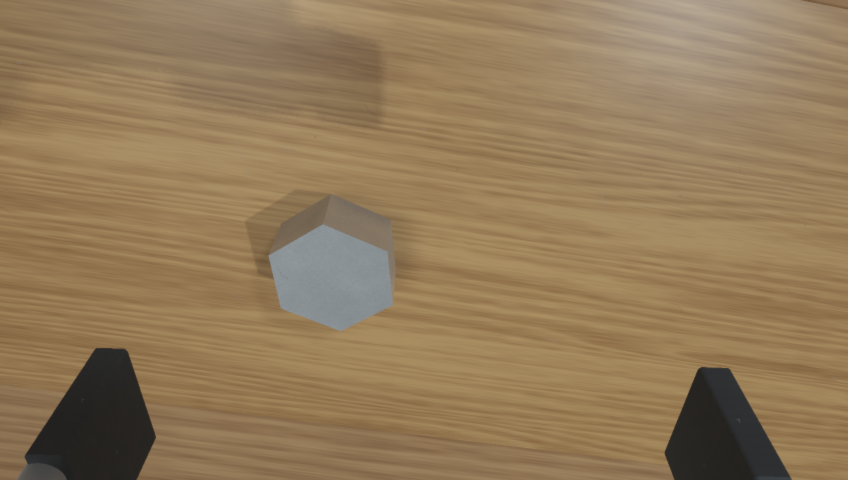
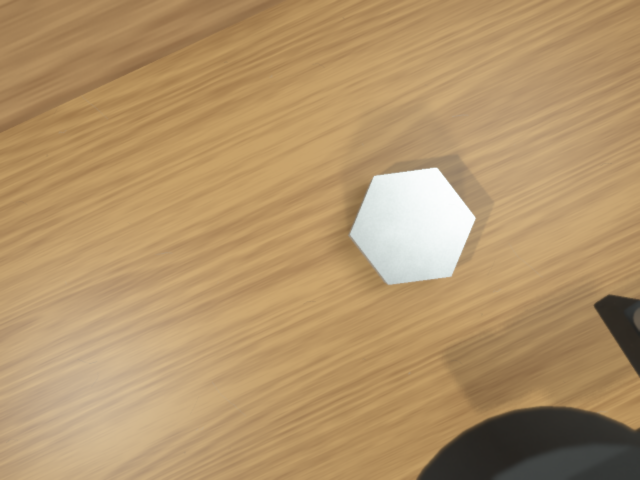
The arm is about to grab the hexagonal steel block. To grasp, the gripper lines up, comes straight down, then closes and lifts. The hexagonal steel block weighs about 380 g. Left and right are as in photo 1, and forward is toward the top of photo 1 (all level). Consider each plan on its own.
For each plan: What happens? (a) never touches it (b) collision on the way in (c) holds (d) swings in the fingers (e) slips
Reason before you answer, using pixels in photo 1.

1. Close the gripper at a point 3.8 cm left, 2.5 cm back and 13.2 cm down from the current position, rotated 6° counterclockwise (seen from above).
Open fingertips: (199, 201) and (462, 185)
Their height above the table: 0.5 cm
Way in: clear.
The fingers overlap it by 1.9 cm from their tips.
They meet a corner or a slope.
That's too steep for friction to hold.
Answer: e

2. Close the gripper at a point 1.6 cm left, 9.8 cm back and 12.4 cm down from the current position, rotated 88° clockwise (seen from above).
Open fingertips: (390, 417) and (383, 241)
Their height above the table: 1.4 cm
Way in: a finger hits the hexagonal steel block at (348, 243).
Answer: b

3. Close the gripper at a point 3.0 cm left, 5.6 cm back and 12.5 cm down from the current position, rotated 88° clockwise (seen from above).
Open fingertips: (358, 357) and (341, 148)
Their height above the table: 1.3 cm
Way in: clear.
The fingers overlap it by 1.1 cm from their tips.
Width at the pads: 5.4 cm
Once gripped, the pads press on it head-on.
Weight: about 380 g
Center of mass: (336, 263), 0.6 cm horizontally from the middle of where it's gripped
The pads can hold that.
Answer: c

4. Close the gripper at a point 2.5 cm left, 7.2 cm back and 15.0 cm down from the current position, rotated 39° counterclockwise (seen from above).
Open fingertips: (288, 314) and (464, 202)
Their height above the table: -1.2 cm
Way in: a finger hits the table at (460, 188).
Answer: b

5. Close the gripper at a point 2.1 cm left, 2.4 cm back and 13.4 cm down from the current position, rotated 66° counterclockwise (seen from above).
Open fingertips: (325, 283) and (430, 70)
Their height above the table: 0.3 cm
Way in: a finger hits the hexagonal steel block at (345, 324).
Answer: b
